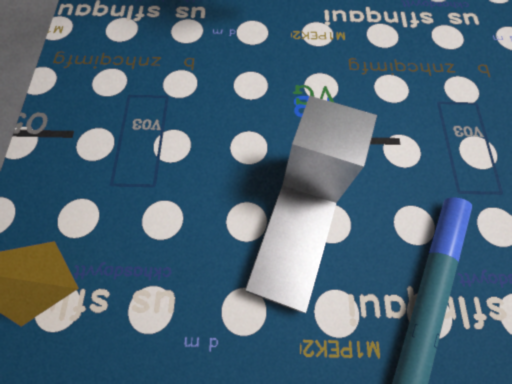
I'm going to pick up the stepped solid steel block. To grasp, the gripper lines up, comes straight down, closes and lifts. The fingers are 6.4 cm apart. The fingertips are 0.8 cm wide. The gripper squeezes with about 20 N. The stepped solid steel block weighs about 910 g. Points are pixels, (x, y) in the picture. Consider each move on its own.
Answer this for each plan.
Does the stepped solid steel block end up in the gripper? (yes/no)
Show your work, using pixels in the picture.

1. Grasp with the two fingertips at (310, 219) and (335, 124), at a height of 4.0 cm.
Way in: clear.
The fingers overlap it by 2.9 cm from their tips.
Width at the pads: 3.0 cm
Once gripped, the pads press on it head-on.
Weight: about 910 g
Center of mass: (311, 190), 1.6 cm horizontally from the middle of where it's gripped
The pads can hold that.
Answer: yes

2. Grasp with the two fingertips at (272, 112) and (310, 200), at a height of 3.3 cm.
Way in: clear.
The fingers overlap it by 3.6 cm from their tips.
They meet a corner or a slope.
That's too steep for friction to hold.
Answer: no

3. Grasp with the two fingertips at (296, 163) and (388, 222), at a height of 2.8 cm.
Way in: a finger hits the stepped solid steel block at (309, 122).
Answer: no

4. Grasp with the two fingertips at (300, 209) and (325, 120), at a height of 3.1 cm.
Way in: clear.
The fingers overlap it by 3.9 cm from their tips.
Width at the pads: 3.0 cm
Once gripped, the pads press on it head-on.
Weight: about 910 g
Center of mass: (311, 190), 1.8 cm horizontally from the middle of where it's gripped
The pads can hold that.
Answer: yes

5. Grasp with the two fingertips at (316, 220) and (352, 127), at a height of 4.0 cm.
Way in: clear.
The fingers overlap it by 2.9 cm from their tips.
Width at the pads: 3.0 cm
Once gripped, the pads press on it head-on.
Weight: about 910 g
Center of mass: (311, 190), 1.9 cm horizontally from the middle of where it's gripped
The pads can hold that.
Answer: yes

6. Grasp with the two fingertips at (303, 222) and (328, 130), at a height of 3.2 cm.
Way in: clear.
The fingers overlap it by 3.7 cm from their tips.
Width at the pads: 3.0 cm
Once gripped, the pads press on it head-on.
Weight: about 910 g
Center of mass: (311, 190), 1.6 cm horizontally from the middle of where it's gripped
The pads can hold that.
Answer: yes

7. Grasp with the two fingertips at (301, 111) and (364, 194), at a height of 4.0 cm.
Way in: clear.
The fingers overlap it by 2.9 cm from their tips.
They meet a corner or a slope.
That's too steep for friction to hold.
Answer: no

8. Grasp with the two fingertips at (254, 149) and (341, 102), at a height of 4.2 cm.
Way in: clear.
The fingers overlap it by 2.7 cm from their tips.
They meet a corner or a slope.
That's too steep for friction to hold.
Answer: no
